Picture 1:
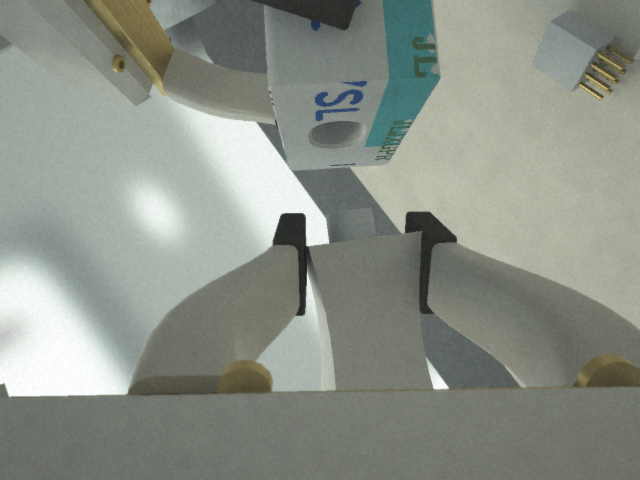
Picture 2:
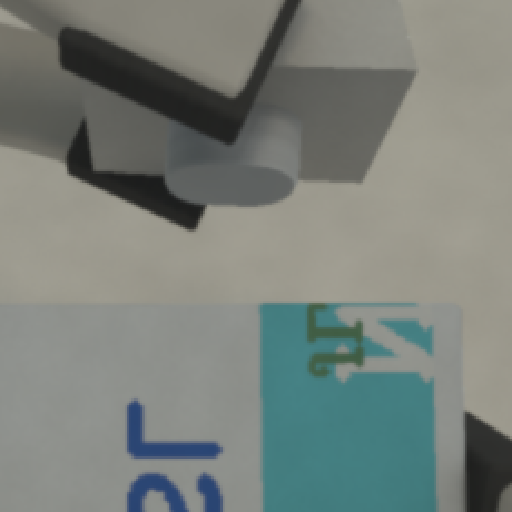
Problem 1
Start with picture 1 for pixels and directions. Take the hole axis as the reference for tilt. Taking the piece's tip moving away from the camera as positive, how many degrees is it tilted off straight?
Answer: -5°
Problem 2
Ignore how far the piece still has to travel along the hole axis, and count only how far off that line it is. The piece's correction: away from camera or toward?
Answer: Toward the camera.
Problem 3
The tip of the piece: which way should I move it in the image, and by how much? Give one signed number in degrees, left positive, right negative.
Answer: -4°
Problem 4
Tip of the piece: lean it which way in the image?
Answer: Right
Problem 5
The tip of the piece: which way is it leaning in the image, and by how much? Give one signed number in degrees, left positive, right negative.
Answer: 4°
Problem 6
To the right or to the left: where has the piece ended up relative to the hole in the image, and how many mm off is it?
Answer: To the right, 1 mm
